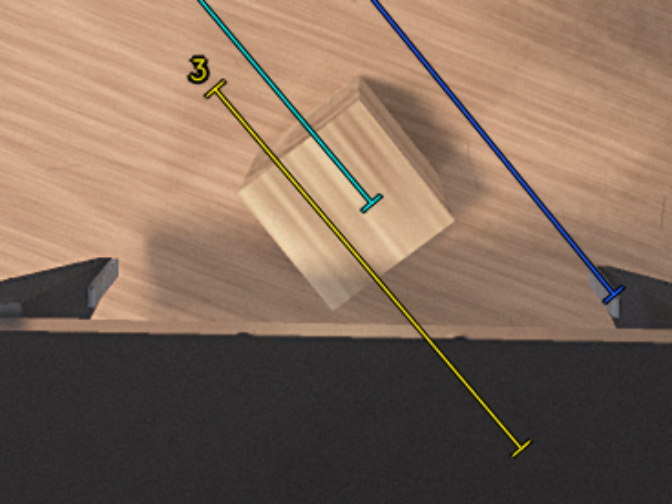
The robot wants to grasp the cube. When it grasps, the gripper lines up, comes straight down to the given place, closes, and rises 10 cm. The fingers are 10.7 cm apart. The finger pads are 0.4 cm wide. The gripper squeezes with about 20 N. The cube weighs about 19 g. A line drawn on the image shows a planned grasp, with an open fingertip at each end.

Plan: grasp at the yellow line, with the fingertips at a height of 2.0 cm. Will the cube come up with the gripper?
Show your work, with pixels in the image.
Open fingertips: (215, 89) and (521, 448)
Way in: clear.
The fingers overlap it by 1.2 cm from their tips.
Width at the pads: 3.2 cm
Once gripped, the pads press on it about 10° from head-on.
Weight: about 19 g
Center of mass: (346, 182), 0.8 cm horizontally from the middle of where it's gripped
The pads can hold that.
Answer: Yes
